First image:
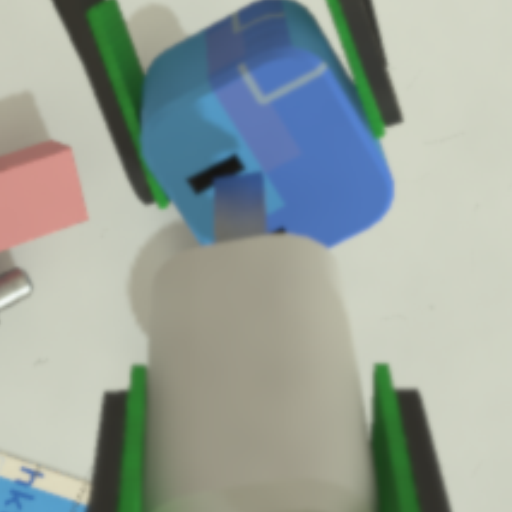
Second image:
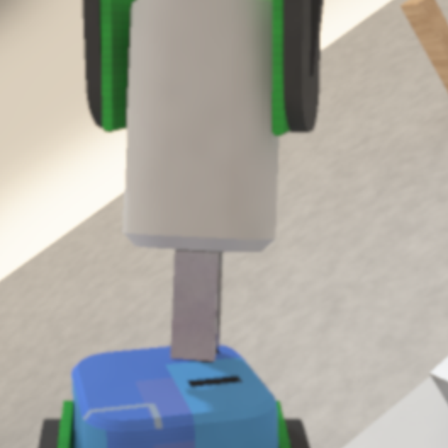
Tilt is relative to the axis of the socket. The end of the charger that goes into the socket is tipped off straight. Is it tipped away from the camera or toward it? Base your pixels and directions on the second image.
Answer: toward
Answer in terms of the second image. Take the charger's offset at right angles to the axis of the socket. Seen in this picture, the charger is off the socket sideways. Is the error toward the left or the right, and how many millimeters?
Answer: Toward the left, 1.2 mm
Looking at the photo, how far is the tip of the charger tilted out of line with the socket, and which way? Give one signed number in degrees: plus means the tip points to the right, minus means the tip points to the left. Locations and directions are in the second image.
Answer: -4°
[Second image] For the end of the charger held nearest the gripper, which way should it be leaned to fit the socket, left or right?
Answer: left
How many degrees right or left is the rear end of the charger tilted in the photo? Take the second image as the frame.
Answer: 4° right.
